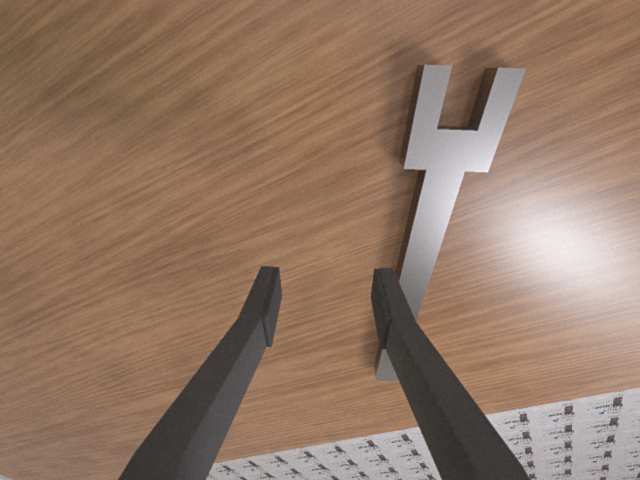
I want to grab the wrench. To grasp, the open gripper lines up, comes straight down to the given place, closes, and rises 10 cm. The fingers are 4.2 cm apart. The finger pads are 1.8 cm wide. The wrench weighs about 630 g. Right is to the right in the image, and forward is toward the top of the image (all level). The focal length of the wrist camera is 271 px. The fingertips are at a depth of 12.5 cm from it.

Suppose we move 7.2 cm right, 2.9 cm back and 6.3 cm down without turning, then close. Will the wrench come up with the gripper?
Yes.
